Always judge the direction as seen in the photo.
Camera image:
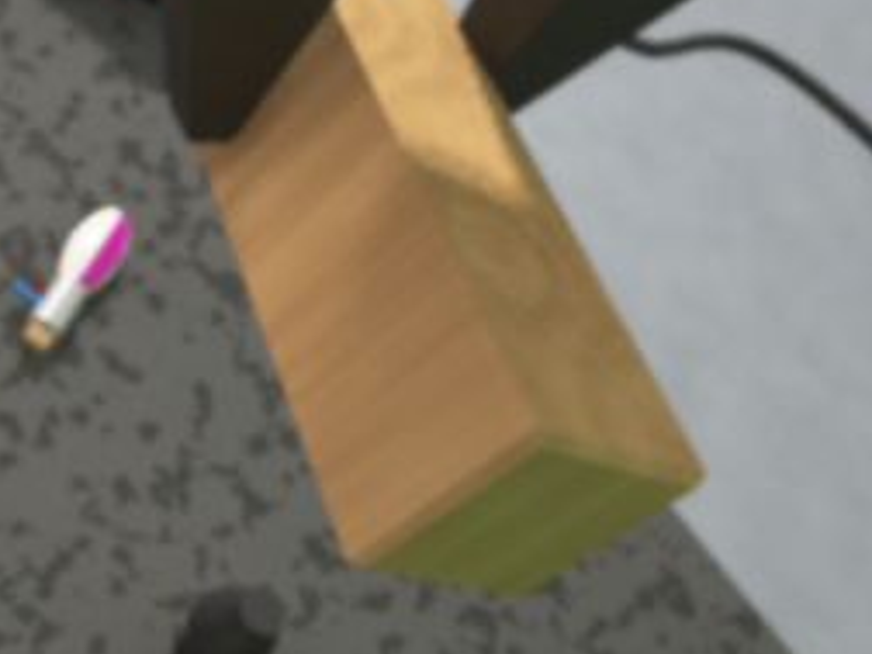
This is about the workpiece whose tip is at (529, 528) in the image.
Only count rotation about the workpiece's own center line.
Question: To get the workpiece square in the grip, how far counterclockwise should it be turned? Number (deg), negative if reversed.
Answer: +16
